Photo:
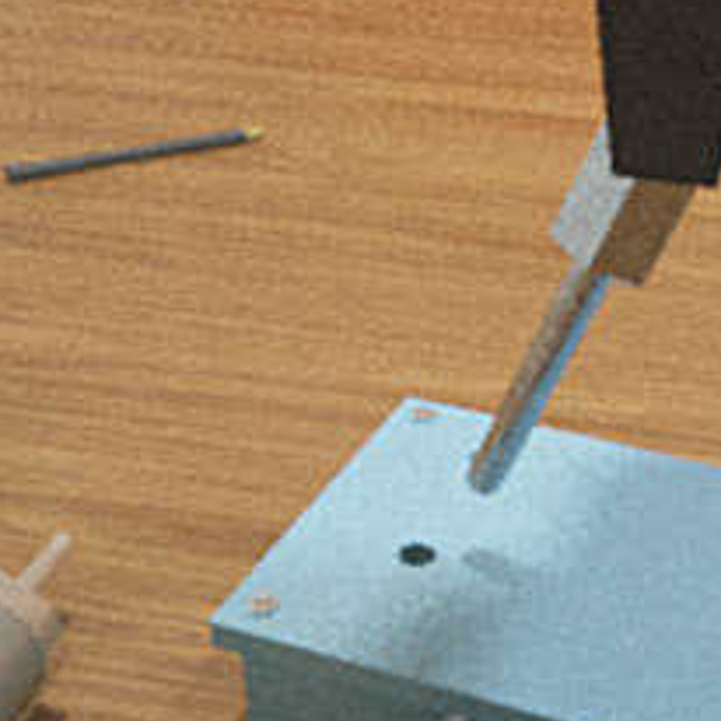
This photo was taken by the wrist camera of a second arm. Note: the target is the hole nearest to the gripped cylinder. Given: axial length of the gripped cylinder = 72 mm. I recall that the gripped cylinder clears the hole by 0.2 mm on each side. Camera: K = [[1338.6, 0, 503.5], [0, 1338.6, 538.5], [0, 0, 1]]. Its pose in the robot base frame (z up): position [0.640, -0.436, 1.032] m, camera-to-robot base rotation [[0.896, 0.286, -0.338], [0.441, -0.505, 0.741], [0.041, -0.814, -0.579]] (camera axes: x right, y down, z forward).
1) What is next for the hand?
Tilt the gripped cylinder's back end 20° left and 7° to the far side, pivoting on its tip. Move the gripped cylinder 9 mm left and 2 mm to the near side. Then guide it straight in.

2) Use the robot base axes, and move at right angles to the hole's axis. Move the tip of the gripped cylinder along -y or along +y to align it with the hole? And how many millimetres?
5 mm -y

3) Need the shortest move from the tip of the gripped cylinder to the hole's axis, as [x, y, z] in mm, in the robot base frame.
[-7.3, -5.5, 0.0]

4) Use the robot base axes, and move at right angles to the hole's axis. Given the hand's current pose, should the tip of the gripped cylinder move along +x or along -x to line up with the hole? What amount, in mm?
7 mm -x

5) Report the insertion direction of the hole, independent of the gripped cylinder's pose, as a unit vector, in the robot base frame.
[0.00, 0.00, -1.00]

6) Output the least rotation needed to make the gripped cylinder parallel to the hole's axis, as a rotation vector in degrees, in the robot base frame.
[3, -21, 0]

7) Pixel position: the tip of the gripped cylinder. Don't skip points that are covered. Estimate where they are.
x=478, y=491

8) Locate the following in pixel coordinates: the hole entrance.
x=416, y=554

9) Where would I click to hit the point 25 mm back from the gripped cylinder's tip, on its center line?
x=545, y=361

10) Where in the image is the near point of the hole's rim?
x=416, y=566

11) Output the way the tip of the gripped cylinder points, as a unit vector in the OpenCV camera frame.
[-0.38, 0.69, 0.62]

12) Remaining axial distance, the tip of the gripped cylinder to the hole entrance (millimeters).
11 mm

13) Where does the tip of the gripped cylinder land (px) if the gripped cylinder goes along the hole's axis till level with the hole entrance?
x=476, y=549

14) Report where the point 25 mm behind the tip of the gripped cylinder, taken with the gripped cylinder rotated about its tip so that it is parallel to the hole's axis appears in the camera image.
x=483, y=338

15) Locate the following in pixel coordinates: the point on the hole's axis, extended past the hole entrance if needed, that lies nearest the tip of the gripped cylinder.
x=417, y=495
